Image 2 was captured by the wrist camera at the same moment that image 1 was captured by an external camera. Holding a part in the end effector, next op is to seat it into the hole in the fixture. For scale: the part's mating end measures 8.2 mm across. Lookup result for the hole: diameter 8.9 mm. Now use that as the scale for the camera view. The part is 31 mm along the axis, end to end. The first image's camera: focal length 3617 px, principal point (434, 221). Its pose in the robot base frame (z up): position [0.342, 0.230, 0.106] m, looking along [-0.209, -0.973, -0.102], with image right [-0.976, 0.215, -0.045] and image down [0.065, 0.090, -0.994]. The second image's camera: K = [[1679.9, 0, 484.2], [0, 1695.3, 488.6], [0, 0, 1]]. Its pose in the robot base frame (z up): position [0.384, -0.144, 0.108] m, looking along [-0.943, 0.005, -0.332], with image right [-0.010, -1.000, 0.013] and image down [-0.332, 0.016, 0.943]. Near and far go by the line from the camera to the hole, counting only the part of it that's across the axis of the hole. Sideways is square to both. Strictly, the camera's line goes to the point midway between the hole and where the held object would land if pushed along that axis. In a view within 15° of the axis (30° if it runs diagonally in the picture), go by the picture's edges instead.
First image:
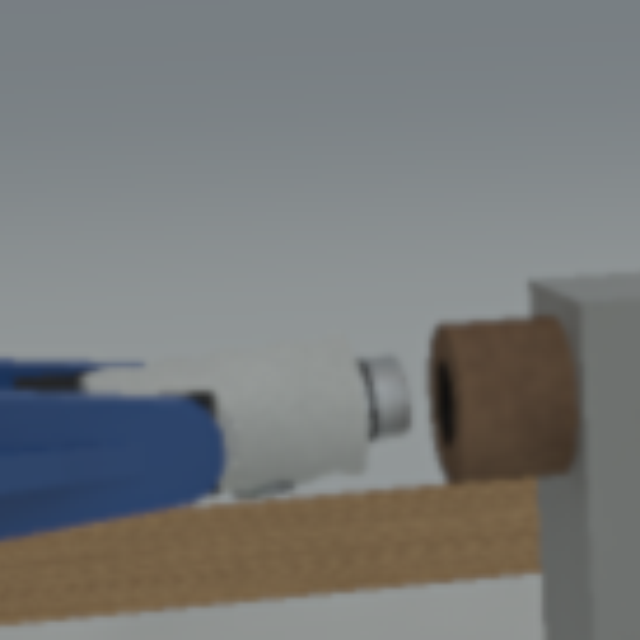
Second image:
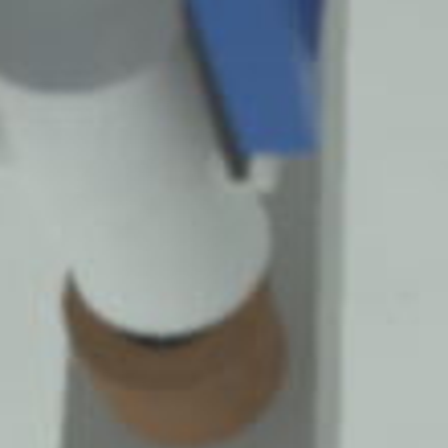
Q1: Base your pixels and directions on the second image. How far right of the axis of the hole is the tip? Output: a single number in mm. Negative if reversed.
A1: 1.7

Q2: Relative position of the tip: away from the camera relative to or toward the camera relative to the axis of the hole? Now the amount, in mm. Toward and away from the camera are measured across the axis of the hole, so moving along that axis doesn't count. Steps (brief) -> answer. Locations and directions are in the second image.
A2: The second image: tip at (184, 282), hole at (165, 296)
The first image: tip at (400, 394), hole at (445, 403)
Let g be the gap along the axis, d the offset away from the second image's camera, and s the offset to the right in the second image
s ≈ 1.7 mm
In the second image it looks 0.4 mm out along the axis: 0.47 g + 0.88 d - 0.01 s = 0.4
In the first image it looks 4.4 mm out along the axis: 0.98 g - 0.05 d + 0.2 s = 4.4
Solving: g = 4.1 mm, d = -1.7 mm
Final answer: Toward, 1.7 mm

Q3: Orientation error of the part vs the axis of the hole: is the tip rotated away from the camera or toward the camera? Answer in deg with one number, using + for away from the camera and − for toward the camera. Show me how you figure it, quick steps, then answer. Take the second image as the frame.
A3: If it were straight, the part would be seen about 28° from end-on
It's seen about 33° from end-on
Its back end leans 33 - 28 = 5° away from the camera, so its tip points toward the camera
Final answer: -5

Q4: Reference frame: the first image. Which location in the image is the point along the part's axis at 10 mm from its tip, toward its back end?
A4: (303, 410)

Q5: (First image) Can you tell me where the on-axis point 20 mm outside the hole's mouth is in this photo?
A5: (247, 419)

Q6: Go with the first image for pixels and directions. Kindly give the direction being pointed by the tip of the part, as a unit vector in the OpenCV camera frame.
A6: [0.96, -0.14, 0.22]

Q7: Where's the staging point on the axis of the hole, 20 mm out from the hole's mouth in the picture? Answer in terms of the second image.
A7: (108, 161)

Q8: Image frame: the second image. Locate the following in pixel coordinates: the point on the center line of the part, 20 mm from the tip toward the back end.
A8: (122, 120)

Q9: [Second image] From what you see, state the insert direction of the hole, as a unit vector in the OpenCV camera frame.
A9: [0.01, 0.33, 0.94]

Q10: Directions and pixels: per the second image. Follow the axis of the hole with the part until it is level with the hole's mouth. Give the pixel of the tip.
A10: (193, 306)

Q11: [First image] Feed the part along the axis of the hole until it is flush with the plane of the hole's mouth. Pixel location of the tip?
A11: (440, 391)

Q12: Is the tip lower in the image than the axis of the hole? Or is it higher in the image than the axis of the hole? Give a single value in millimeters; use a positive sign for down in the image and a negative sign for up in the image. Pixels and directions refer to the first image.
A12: -1.2
